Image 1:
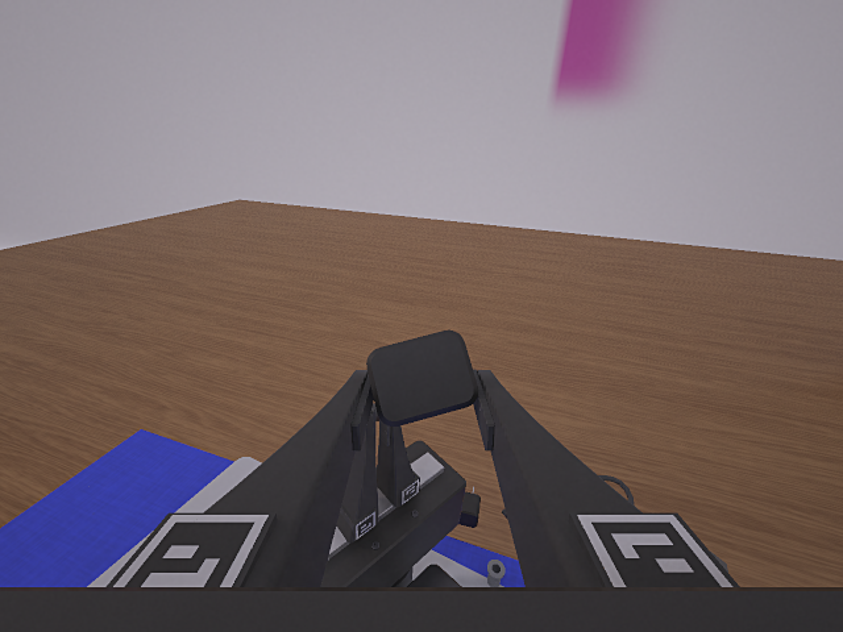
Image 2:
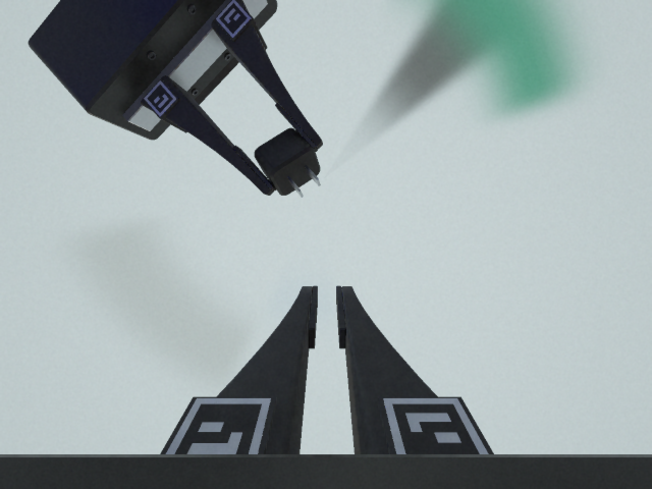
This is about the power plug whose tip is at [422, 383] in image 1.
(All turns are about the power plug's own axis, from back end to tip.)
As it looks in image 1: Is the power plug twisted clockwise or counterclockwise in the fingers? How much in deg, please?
Counterclockwise, 15°
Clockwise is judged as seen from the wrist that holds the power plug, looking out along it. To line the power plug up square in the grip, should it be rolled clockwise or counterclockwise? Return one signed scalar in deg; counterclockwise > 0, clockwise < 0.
-15
